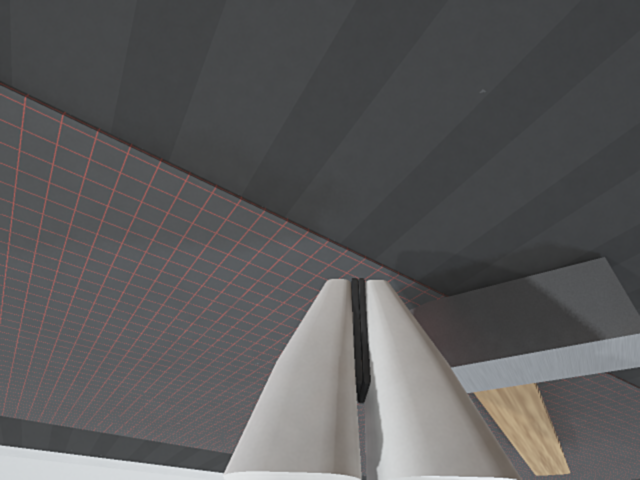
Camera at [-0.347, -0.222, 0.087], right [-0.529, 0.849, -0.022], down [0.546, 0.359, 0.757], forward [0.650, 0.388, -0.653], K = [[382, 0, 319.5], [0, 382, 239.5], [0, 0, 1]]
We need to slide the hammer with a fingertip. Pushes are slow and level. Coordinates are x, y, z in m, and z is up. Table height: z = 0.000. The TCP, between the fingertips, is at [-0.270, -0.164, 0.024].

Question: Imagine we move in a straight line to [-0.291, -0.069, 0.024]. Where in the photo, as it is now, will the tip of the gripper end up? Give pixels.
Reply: [605, 346]

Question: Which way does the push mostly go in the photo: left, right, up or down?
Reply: right

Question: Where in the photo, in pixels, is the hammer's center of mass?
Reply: [497, 354]

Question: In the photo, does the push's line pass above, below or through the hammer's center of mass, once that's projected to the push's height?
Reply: Above it

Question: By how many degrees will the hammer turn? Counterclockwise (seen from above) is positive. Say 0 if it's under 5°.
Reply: -24

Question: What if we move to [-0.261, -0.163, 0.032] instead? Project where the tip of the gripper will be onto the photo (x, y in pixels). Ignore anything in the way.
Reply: [340, 331]

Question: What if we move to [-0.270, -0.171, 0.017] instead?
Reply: [336, 266]
